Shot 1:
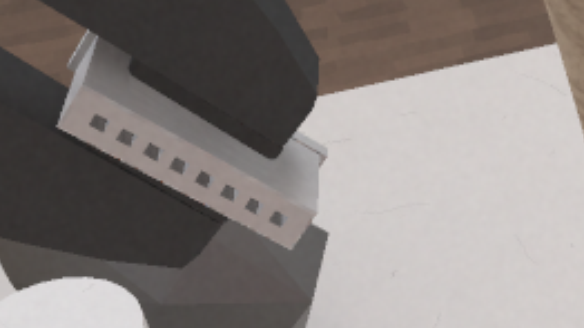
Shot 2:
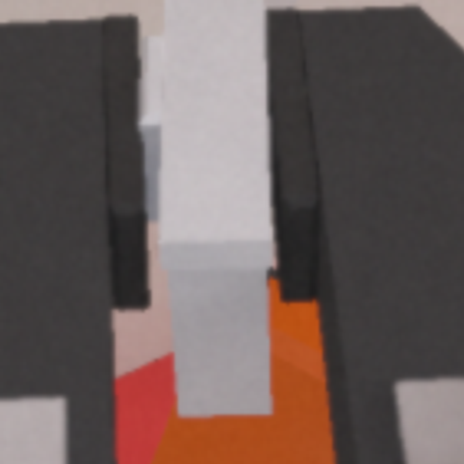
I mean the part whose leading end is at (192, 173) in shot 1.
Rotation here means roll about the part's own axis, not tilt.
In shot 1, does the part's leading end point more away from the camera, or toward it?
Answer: Toward
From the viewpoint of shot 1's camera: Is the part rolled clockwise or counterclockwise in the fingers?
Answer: Counterclockwise
